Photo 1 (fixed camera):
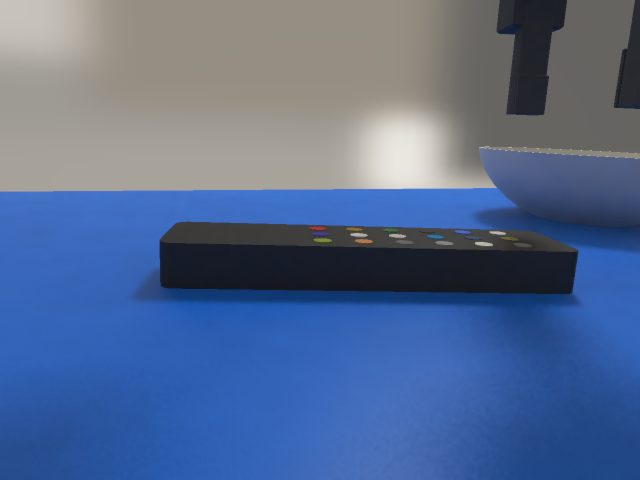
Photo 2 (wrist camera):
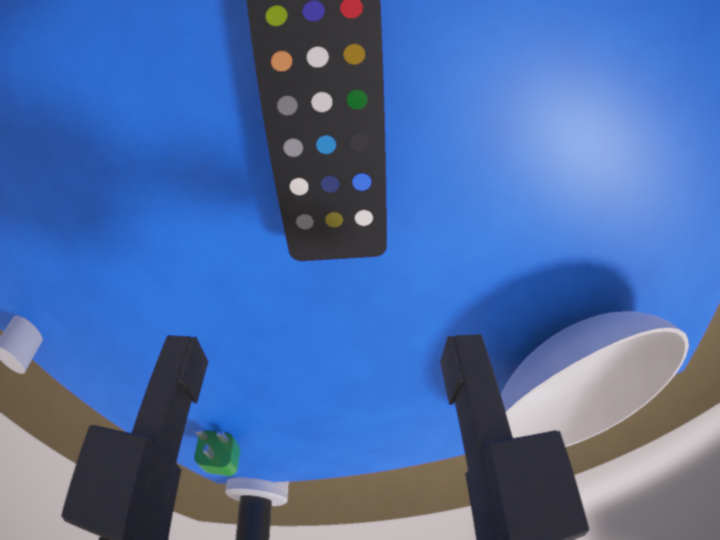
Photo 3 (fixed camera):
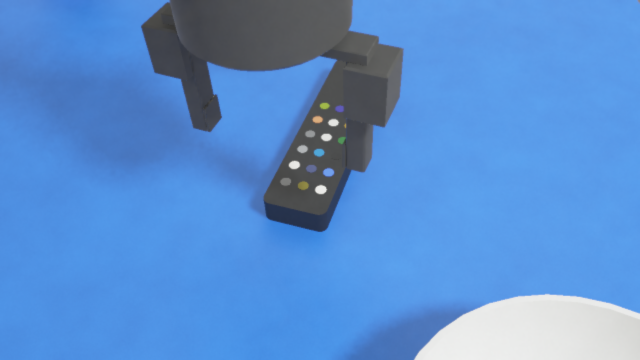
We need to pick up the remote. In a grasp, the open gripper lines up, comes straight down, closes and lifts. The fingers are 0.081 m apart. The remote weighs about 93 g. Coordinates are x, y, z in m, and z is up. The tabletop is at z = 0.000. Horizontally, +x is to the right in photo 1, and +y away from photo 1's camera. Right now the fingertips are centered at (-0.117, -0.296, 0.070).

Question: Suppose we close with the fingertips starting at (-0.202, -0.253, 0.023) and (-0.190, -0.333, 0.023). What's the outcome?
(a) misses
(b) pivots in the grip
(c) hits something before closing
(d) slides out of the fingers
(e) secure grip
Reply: a
